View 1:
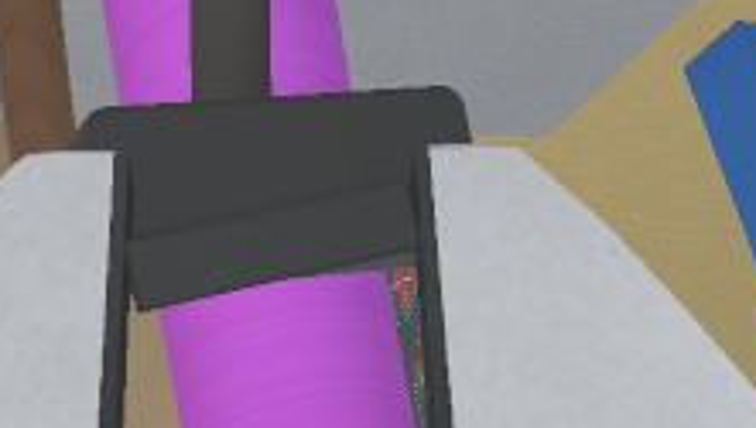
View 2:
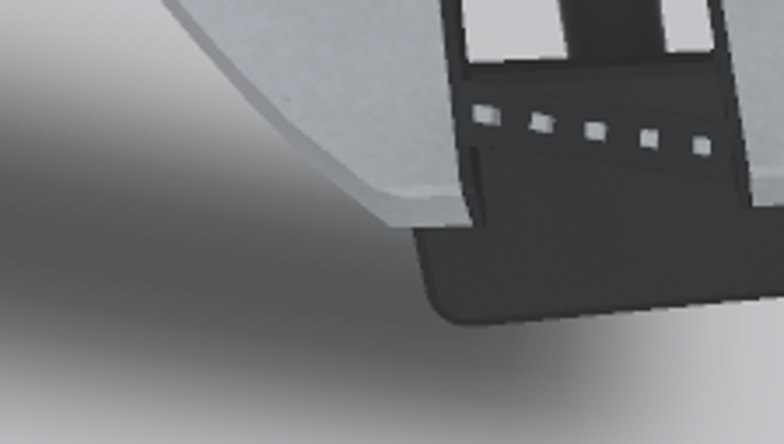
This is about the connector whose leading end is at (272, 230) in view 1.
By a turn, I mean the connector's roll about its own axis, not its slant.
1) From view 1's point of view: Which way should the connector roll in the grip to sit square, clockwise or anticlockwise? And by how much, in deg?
Clockwise, 11.7 degrees

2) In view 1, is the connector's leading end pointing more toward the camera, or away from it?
Away

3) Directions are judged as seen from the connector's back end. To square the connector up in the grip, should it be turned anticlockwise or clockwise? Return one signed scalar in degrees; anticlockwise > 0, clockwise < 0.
-11.7

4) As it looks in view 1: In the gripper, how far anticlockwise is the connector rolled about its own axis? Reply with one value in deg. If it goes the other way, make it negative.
11.7

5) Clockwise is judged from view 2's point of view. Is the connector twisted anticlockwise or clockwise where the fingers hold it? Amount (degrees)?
Clockwise, 11.7 degrees
